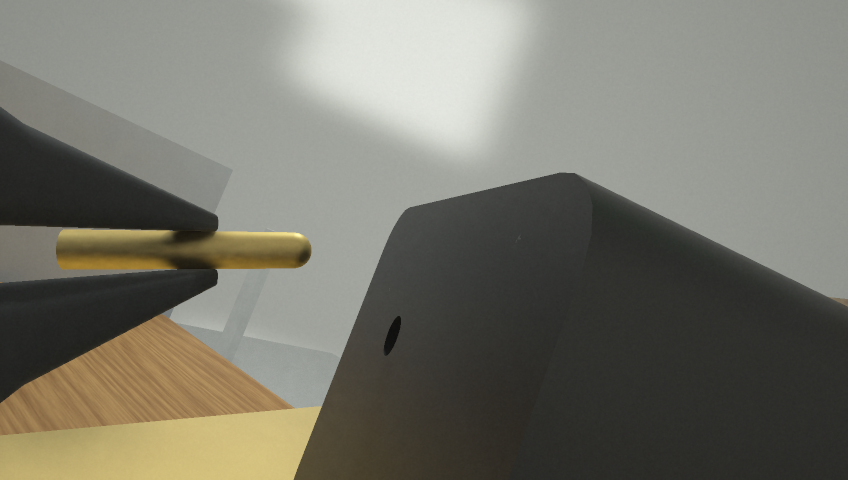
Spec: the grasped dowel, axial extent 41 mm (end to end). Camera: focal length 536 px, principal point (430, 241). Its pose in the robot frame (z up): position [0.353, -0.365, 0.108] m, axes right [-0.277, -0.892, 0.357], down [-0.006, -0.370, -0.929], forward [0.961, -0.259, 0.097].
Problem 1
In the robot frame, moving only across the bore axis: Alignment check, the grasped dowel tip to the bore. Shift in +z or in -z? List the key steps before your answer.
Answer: Move down in the image ≈ 9.8 mm, along [-0.05, 0.00, -1.00]
Move away from the camera ≈ -2.2 mm, along [1.00, 0.00, -0.05]
z: 9.8 × -1.0 + -2.2 × -0.05 = -9.7 mm
So: -z
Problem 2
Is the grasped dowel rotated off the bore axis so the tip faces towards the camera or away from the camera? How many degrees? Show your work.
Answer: If it were straight, the grasped dowel would be seen about 86° from end-on
It's seen about 87° from end-on
Its rear end leans 87 - 86 = 1° away from the camera, so its tip points towards the camera
So: towards, 1°
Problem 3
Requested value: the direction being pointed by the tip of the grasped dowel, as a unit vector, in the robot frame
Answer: [-0.01, -0.93, 0.36]
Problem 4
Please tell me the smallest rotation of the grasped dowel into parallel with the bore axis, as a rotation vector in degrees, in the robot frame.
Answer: [21, 0, 1]
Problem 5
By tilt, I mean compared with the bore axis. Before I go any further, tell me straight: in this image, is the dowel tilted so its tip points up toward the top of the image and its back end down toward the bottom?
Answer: Yes
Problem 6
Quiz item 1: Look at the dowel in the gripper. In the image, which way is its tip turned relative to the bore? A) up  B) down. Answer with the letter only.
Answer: A
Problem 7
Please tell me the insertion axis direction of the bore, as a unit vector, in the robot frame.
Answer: [0.00, -1.00, 0.00]
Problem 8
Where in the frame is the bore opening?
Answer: (392, 335)
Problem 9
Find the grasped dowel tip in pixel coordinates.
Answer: (311, 250)
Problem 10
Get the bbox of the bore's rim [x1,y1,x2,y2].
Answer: [383, 315, 401, 355]
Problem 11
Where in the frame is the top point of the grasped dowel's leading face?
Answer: (311, 242)
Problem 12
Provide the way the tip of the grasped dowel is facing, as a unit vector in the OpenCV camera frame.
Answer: [0.96, 0.01, 0.26]
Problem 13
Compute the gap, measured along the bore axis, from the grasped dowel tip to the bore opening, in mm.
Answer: 20.1 mm
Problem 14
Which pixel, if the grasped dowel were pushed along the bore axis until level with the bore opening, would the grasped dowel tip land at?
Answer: (407, 287)
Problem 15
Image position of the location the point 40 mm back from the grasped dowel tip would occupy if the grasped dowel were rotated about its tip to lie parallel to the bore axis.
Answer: (88, 164)
